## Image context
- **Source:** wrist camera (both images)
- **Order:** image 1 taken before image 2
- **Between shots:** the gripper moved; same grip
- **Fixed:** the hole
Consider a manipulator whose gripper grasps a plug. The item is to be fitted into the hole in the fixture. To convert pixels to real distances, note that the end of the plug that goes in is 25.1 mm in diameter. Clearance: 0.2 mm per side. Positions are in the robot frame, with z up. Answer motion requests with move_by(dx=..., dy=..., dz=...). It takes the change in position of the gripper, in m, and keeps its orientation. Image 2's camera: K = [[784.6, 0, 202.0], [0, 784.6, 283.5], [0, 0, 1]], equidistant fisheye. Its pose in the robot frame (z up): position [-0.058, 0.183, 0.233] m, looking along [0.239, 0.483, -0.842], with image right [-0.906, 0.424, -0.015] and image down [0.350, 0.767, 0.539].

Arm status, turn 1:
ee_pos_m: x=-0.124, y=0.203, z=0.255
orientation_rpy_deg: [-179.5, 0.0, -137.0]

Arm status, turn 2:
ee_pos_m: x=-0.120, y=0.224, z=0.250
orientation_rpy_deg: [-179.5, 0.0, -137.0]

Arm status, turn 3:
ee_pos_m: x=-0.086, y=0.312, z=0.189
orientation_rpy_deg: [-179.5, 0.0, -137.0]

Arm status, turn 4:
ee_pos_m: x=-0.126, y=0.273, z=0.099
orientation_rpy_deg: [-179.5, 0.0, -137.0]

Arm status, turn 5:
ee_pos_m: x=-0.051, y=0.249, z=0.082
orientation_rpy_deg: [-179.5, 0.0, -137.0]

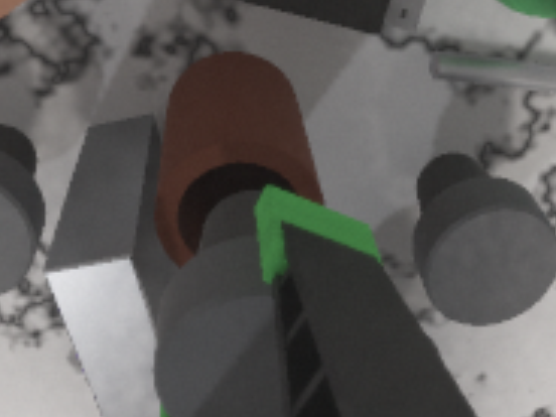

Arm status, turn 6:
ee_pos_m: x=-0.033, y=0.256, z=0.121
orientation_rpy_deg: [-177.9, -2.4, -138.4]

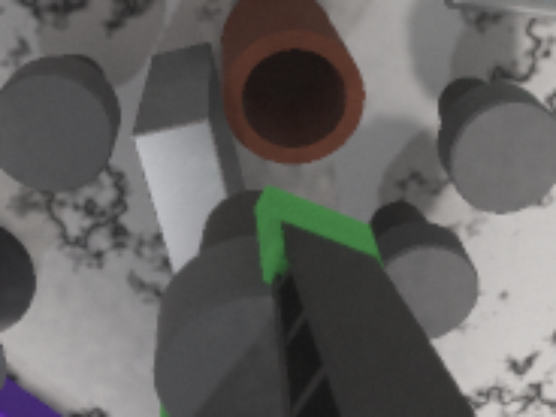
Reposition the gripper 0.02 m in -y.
move_by(dx=0.000, dy=-0.020, dz=0.000)
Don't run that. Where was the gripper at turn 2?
x=-0.120, y=0.224, z=0.250
